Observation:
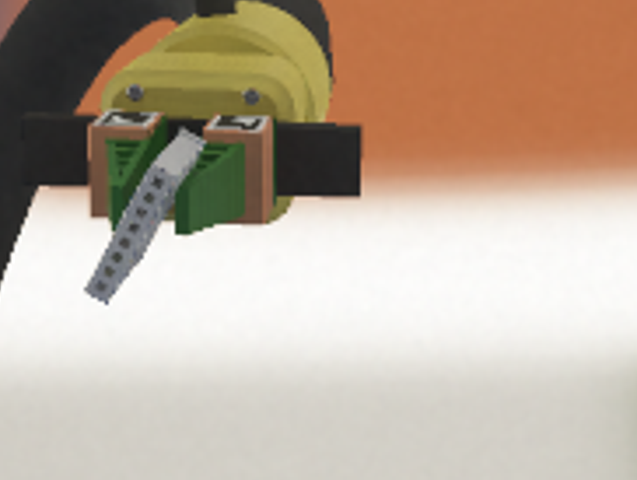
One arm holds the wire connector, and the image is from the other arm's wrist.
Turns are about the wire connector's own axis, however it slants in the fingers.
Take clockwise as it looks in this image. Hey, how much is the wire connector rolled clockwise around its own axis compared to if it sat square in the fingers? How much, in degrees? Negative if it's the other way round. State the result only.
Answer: 28
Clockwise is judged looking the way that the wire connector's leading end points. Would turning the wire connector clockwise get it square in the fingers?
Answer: Yes
